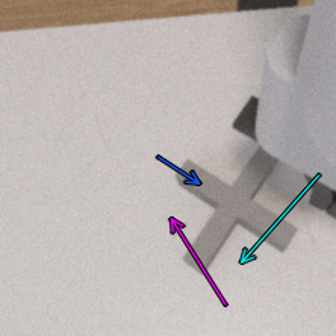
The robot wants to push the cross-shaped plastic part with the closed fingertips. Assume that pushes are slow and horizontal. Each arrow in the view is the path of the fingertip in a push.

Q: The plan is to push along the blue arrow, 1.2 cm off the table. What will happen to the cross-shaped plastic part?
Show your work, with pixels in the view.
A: The push goes from (158, 157) to (199, 183).
In the view, it goes mostly right.
The center of mass is at (234, 205).
The push's line passes through the center of mass.
Pushing right, through the center of mass, slides it with almost no turn.
Answer: It slides along with almost no turn.
